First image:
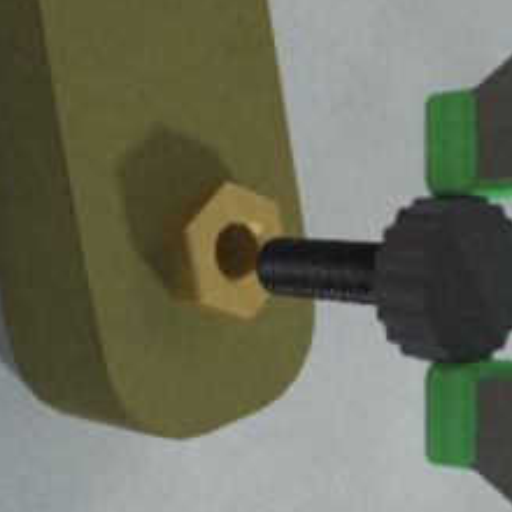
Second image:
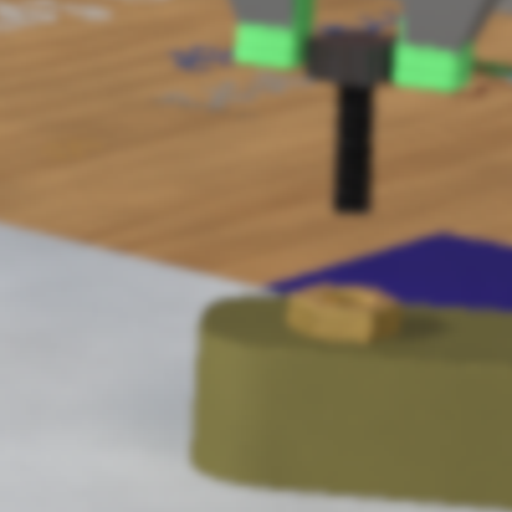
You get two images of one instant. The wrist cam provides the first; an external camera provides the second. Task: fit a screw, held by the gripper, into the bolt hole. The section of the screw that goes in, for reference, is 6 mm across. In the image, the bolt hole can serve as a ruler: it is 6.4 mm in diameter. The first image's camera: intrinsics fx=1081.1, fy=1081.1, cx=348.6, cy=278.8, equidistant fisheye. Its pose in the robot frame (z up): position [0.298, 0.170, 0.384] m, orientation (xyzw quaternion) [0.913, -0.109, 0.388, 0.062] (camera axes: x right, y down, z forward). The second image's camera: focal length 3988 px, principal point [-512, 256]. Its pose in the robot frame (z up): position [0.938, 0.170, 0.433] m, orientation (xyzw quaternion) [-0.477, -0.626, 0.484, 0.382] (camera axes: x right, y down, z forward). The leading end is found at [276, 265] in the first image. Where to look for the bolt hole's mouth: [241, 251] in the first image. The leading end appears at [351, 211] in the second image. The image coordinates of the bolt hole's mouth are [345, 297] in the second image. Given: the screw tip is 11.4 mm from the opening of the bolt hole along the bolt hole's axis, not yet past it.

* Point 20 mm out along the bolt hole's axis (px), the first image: [375, 253]
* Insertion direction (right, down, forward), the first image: [-0.72, -0.03, 0.69]
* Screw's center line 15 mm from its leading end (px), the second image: [355, 108]
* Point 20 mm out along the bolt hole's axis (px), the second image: [354, 160]
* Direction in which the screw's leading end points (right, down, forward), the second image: [0.01, 0.98, 0.22]
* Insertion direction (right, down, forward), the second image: [-0.02, 0.97, 0.24]
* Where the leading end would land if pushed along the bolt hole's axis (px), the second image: [346, 288]
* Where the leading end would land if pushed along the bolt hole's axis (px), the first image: [205, 263]
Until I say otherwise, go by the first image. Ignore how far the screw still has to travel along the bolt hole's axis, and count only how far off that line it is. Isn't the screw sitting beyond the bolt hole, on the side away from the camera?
No
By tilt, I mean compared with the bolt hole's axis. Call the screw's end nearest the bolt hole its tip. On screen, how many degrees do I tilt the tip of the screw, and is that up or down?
2°, down
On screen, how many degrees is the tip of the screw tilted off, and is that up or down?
2°, up
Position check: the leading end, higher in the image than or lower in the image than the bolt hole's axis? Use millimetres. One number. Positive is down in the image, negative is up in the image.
1.5
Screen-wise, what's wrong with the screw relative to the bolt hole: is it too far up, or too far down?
It's too far down on the screen.
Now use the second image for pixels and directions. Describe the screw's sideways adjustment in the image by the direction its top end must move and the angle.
Right, 2°
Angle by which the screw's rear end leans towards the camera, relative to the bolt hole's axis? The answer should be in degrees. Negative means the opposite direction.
-1
